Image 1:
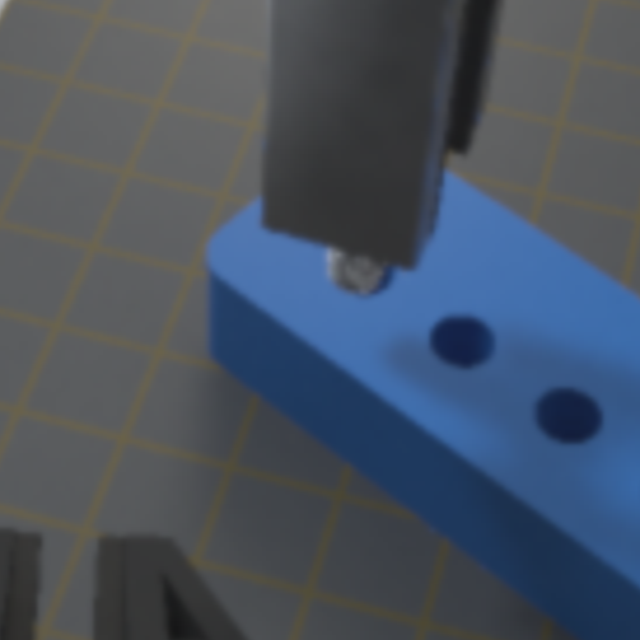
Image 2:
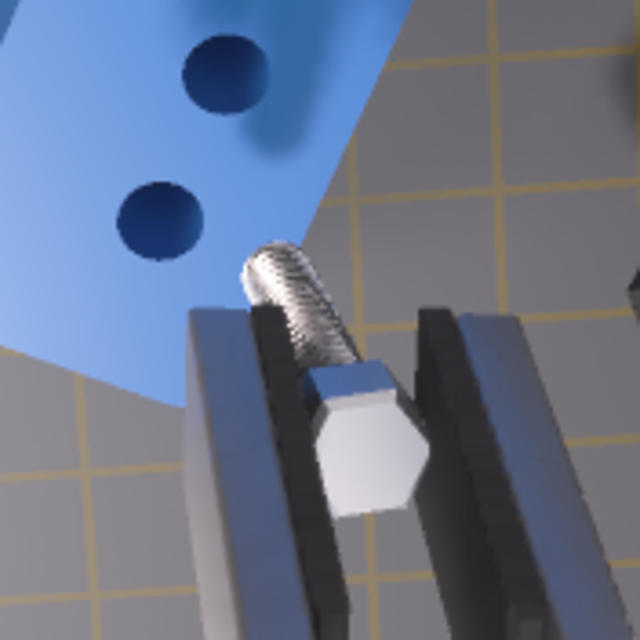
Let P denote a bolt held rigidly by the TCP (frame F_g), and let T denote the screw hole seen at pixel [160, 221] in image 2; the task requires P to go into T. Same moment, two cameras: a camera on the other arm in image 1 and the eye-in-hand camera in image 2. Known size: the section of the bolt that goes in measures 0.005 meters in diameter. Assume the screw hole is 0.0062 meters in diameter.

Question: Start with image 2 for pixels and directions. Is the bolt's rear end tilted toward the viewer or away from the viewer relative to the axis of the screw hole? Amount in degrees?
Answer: 1° toward

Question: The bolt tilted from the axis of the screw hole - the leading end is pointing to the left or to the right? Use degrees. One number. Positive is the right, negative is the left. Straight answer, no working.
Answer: -5

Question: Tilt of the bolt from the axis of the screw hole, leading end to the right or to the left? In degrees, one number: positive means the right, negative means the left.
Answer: -5

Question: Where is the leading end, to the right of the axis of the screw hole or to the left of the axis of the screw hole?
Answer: right

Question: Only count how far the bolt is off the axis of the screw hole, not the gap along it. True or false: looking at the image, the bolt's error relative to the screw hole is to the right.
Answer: True

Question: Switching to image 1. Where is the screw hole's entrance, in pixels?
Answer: (362, 270)

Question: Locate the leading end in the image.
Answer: (355, 271)

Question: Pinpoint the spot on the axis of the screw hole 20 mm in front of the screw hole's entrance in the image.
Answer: (379, 123)

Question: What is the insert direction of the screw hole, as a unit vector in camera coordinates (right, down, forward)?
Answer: [-0.03, 0.56, 0.83]

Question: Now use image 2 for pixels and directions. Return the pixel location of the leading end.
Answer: (277, 272)

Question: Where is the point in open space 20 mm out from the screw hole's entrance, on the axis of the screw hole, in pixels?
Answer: (198, 390)

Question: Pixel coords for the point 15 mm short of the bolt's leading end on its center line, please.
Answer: (337, 396)

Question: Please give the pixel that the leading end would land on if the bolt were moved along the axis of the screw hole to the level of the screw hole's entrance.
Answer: (257, 208)

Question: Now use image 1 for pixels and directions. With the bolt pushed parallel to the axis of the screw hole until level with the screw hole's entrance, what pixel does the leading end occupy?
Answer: (348, 327)
